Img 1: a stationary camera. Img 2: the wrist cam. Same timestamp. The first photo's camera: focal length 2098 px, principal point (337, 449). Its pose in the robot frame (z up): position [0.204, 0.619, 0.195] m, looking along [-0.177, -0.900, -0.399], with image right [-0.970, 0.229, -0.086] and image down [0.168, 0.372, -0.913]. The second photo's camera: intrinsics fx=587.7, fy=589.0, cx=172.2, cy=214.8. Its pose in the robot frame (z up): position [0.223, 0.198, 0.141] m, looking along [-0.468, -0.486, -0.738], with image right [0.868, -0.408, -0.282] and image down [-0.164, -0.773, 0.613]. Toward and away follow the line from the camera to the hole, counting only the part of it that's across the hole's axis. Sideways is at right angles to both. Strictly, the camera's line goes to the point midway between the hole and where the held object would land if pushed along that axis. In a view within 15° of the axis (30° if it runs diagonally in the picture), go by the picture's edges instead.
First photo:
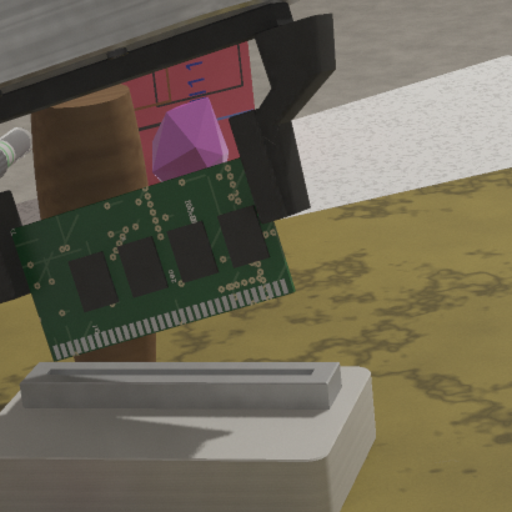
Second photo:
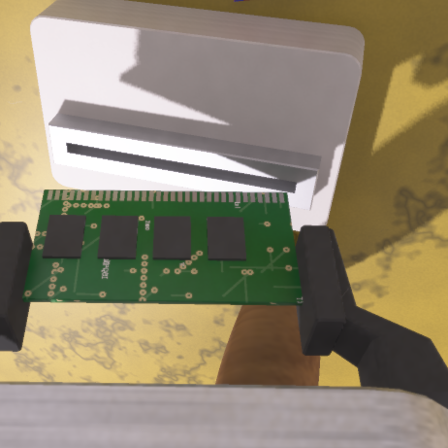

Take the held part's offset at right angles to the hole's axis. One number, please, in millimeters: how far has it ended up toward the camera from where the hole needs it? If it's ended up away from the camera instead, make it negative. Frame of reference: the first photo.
-1 mm

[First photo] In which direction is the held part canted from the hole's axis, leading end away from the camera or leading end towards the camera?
towards

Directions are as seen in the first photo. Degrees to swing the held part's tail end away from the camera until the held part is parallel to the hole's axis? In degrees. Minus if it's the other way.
-16

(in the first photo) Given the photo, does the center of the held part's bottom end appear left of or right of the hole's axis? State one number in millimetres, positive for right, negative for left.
0

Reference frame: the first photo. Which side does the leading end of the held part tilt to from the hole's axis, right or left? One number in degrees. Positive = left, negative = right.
-11

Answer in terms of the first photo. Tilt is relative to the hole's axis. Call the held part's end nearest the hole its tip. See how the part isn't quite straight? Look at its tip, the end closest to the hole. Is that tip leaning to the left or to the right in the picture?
Right

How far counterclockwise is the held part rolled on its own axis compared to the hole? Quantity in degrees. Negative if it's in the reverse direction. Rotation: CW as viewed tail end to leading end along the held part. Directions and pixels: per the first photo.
-1

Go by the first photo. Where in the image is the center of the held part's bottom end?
(172, 327)

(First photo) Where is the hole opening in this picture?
(178, 372)

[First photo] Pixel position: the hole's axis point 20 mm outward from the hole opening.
(169, 297)

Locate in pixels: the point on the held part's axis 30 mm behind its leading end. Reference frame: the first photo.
(135, 213)

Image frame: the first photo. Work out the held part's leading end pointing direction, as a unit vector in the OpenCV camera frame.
[0.30, 0.94, 0.14]

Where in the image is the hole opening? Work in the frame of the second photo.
(176, 166)

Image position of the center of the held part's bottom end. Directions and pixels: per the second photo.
(165, 192)

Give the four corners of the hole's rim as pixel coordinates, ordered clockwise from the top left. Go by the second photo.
(65, 142), (296, 182), (294, 193), (67, 152)

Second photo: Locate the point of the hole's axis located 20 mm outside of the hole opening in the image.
(155, 208)

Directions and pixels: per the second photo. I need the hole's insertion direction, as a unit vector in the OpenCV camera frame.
[0.28, -0.61, 0.74]

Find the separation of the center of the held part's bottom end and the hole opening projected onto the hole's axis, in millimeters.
12 mm

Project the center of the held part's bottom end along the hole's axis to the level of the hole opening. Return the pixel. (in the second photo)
(177, 168)

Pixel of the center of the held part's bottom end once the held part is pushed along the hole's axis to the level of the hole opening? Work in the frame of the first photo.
(178, 371)
